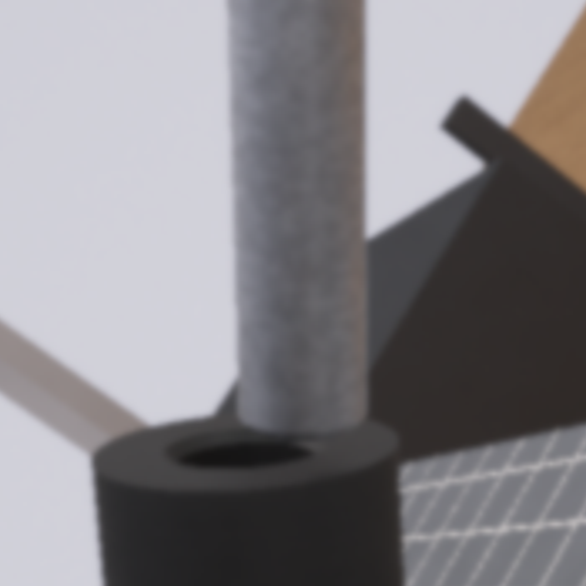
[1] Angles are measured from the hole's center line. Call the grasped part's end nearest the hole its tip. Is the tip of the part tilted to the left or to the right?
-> The tip is tilted to the left.

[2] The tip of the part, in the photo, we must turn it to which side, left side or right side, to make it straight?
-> right

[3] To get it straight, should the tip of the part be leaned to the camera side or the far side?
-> Lean it 6° to the camera side.

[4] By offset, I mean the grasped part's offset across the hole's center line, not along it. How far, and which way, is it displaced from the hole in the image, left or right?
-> 4.6 mm right

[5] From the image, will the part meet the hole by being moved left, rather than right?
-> Yes

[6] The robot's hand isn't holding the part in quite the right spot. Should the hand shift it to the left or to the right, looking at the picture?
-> It should shift it to the left.

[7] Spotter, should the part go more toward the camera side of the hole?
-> No
